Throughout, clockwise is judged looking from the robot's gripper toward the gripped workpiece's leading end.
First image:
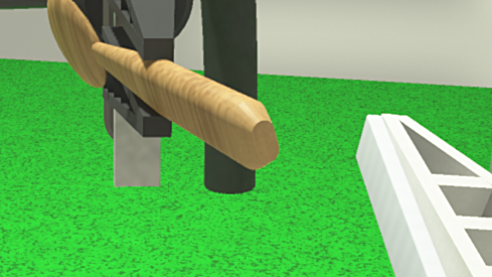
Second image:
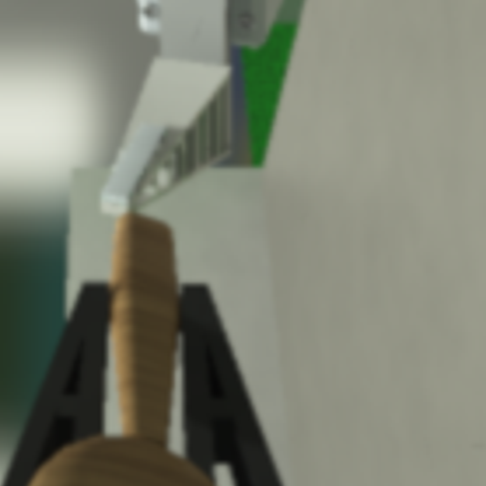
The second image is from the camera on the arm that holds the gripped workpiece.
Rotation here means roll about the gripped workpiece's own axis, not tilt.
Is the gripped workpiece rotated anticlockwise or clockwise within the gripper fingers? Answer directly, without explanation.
Clockwise
